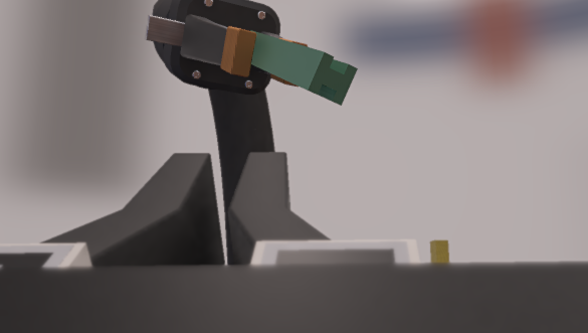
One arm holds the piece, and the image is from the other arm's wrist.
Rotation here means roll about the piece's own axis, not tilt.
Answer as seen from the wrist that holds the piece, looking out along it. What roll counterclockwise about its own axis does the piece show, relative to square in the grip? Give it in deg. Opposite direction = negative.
12.6

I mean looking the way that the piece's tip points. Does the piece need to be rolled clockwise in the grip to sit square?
yes

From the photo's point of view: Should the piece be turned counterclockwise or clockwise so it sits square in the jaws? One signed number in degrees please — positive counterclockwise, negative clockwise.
12.6
